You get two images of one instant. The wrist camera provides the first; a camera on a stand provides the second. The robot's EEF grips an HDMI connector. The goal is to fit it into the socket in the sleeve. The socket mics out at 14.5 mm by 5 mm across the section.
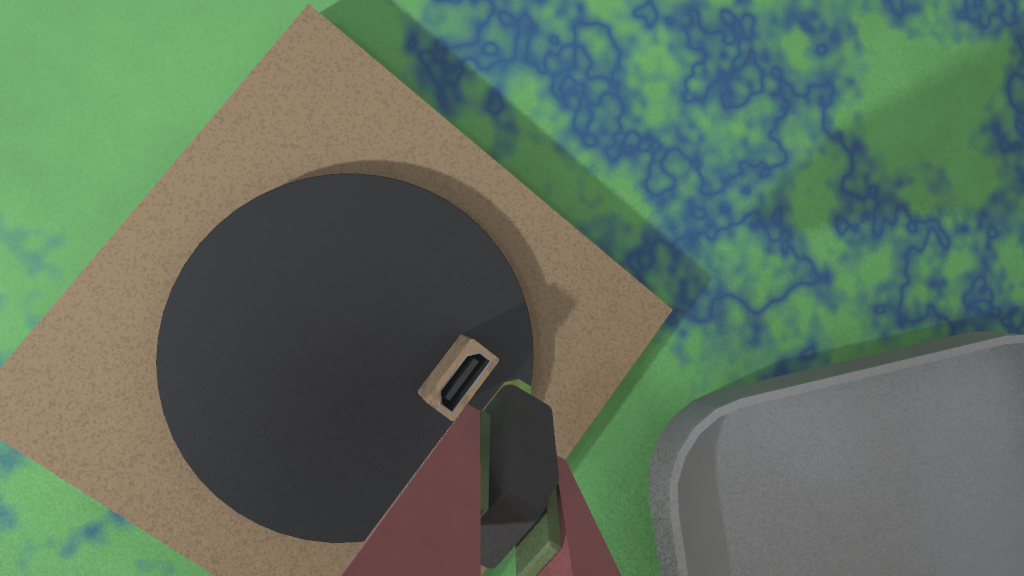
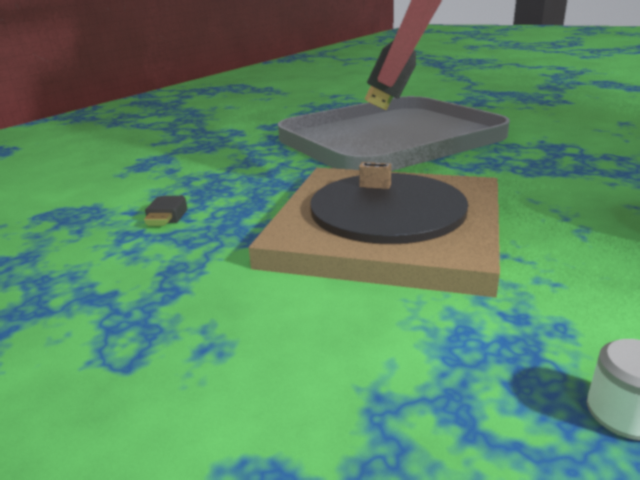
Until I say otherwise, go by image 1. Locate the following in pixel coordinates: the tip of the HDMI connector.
(499, 406)
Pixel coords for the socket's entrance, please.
(462, 379)
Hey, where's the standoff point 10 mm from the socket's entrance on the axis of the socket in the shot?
(471, 386)
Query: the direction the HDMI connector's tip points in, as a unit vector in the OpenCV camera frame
[-0.01, -0.41, 0.91]
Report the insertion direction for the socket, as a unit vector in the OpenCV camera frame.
[-0.25, -0.03, 0.97]
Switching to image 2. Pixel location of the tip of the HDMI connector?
(375, 104)
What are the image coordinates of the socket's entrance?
(375, 165)
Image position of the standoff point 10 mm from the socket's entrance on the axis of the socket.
(375, 148)
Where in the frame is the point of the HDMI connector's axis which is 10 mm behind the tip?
(383, 88)
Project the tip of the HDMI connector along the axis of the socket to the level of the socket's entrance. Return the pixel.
(375, 165)
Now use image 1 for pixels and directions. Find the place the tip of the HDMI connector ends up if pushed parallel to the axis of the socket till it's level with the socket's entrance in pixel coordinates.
(462, 379)
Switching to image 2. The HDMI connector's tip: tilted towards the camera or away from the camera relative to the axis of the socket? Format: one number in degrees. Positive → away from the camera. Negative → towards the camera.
1
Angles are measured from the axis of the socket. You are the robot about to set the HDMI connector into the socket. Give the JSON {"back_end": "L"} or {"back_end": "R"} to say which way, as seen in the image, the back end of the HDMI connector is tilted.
{"back_end": "R"}
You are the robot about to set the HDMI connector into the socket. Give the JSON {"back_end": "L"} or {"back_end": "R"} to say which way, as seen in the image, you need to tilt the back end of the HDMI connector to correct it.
{"back_end": "L"}
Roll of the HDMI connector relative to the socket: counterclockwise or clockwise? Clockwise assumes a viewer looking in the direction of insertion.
counterclockwise
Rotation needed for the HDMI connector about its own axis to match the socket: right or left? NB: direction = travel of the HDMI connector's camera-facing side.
left
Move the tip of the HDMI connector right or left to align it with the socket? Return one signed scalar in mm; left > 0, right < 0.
0.0
